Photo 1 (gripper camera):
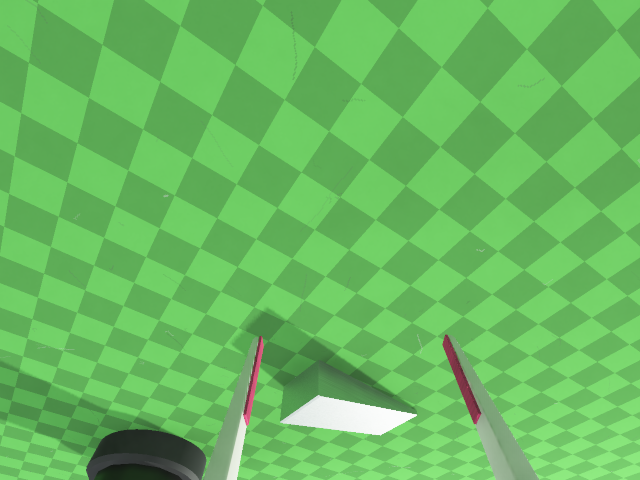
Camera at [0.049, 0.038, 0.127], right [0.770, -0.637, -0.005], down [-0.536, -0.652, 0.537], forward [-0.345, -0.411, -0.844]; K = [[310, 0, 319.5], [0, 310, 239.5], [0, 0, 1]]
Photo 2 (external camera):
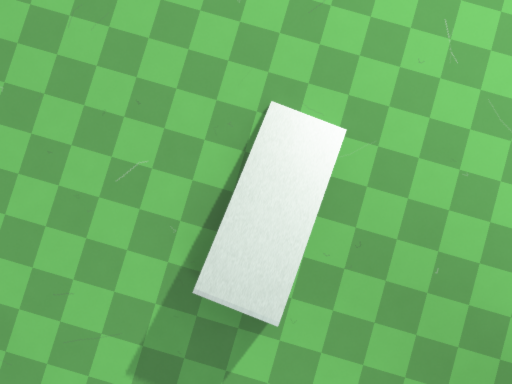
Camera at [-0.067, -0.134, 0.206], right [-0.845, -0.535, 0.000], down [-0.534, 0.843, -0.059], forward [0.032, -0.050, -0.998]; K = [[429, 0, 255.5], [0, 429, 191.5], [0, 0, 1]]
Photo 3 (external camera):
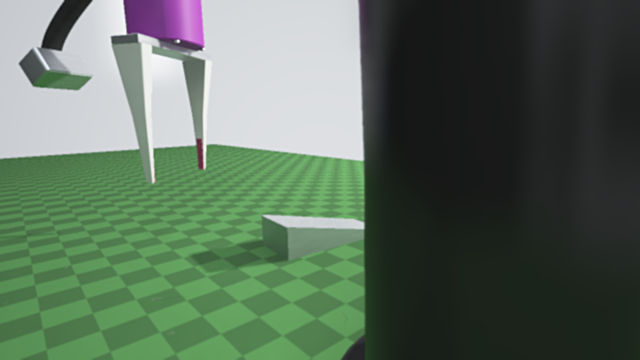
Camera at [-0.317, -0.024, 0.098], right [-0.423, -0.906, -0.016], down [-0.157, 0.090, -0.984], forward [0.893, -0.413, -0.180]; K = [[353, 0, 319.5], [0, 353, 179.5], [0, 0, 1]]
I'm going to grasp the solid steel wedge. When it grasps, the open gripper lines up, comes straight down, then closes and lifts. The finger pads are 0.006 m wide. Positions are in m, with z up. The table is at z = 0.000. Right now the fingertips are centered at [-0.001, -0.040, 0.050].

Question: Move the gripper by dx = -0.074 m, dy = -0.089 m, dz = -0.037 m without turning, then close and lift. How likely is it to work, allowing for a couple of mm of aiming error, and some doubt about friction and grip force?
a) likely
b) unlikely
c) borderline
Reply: b

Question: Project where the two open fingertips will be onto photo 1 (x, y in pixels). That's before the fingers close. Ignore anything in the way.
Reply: [288, 411] and [387, 410]

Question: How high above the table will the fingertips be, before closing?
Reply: 0.013 m
